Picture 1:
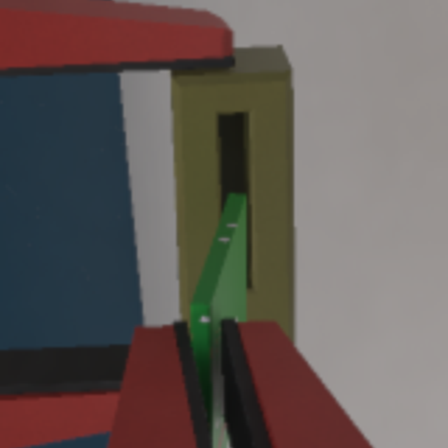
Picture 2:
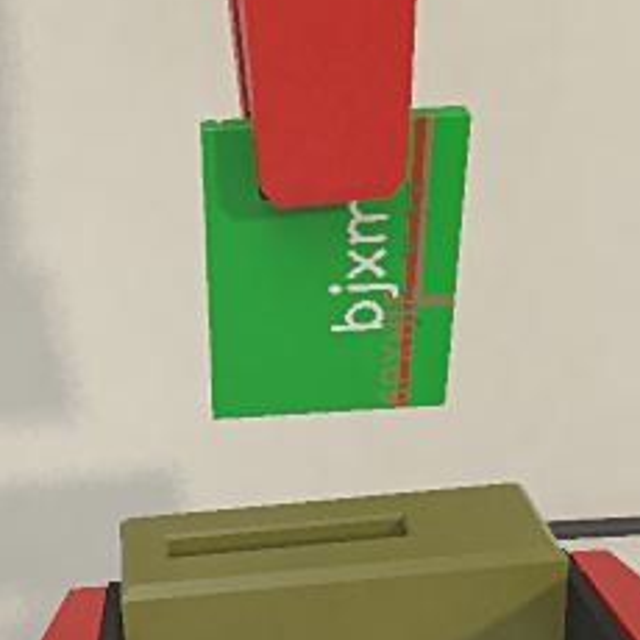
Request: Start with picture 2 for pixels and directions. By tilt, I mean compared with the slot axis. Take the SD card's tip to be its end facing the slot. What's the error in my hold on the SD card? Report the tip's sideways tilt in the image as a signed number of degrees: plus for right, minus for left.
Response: -2°
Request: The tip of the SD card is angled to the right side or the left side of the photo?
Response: It is angled to the left side.
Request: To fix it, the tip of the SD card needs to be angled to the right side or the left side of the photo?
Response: It needs to be angled to the right side.
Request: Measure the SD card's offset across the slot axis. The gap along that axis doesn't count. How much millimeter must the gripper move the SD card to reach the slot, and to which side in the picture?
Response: 5 mm to the left
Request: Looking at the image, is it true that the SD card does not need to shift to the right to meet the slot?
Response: Yes
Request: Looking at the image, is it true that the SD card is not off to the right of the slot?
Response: No
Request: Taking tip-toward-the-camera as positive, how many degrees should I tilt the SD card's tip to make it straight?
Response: 10 degrees
